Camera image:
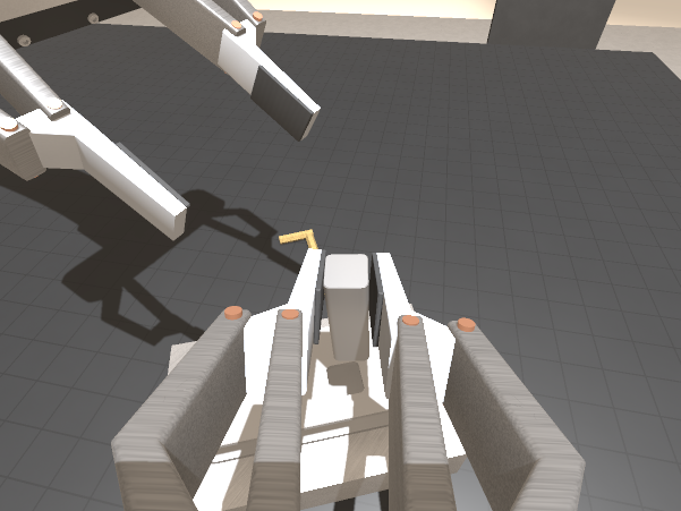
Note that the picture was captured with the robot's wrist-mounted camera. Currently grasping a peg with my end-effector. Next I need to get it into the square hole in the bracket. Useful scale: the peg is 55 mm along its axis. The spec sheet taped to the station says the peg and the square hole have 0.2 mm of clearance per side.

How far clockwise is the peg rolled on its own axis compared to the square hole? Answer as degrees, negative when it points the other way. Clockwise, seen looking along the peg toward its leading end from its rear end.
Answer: +13
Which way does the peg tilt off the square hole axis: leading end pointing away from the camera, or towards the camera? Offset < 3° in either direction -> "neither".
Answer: neither
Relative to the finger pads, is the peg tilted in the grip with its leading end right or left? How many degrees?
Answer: Right, 6°
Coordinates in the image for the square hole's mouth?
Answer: [344, 378]
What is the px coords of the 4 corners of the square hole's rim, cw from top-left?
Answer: [325, 366], [357, 360], [365, 391], [331, 398]
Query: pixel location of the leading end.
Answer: [351, 344]
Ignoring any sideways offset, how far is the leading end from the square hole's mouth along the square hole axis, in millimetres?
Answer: 22.0 mm
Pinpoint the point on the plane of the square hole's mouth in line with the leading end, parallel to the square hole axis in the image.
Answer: [351, 367]
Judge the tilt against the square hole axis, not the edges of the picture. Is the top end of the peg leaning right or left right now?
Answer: Left
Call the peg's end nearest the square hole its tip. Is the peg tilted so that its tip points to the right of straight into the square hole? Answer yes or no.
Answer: yes
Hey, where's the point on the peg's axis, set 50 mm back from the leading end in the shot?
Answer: [346, 279]
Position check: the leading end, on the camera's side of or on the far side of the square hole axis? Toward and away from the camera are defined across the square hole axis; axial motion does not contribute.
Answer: Far side
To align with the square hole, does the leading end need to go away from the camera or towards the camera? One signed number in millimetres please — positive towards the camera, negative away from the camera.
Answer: +6.4
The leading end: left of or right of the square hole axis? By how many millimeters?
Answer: Right, 3.6 mm
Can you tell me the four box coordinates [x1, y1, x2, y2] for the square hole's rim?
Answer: [325, 360, 365, 398]
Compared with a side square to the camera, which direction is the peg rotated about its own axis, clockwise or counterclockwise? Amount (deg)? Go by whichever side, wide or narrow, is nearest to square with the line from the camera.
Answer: Clockwise, 5°
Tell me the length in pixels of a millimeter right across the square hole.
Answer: 2.0
